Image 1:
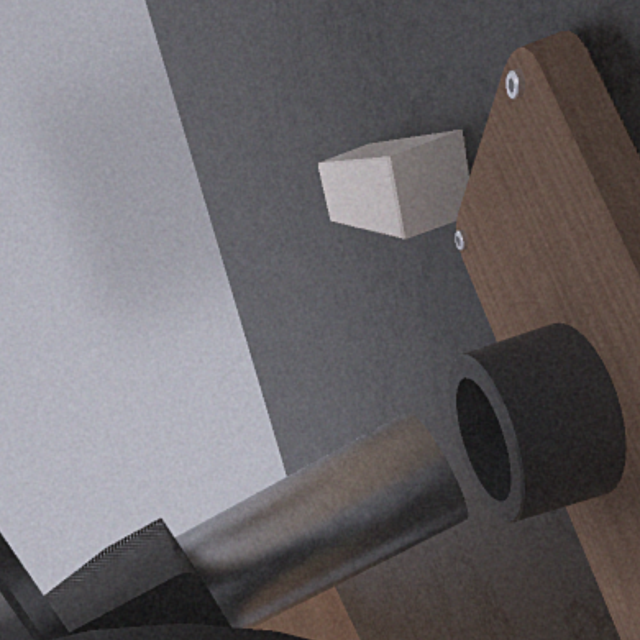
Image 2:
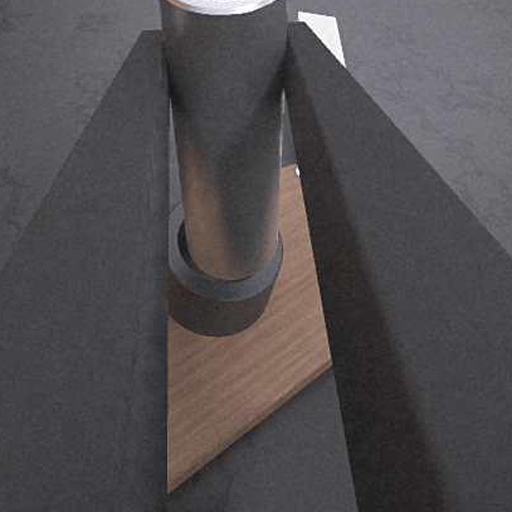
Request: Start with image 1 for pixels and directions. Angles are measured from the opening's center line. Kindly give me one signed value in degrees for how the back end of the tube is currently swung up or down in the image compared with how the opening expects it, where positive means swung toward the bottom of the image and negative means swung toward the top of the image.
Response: +10°

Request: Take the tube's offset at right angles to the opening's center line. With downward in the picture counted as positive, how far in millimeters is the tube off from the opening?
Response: +1.8 mm

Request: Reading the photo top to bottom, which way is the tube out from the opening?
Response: Toward the bottom

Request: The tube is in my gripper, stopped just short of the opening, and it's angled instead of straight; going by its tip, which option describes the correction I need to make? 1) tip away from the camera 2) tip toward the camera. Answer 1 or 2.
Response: 1

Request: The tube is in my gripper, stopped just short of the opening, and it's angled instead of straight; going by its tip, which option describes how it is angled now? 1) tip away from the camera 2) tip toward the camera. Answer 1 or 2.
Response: 2

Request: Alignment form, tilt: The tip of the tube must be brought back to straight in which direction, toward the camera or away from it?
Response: The tip must be brought back 3° away from the camera.

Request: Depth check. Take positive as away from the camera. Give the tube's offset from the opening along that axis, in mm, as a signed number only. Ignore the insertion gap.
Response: -5.9
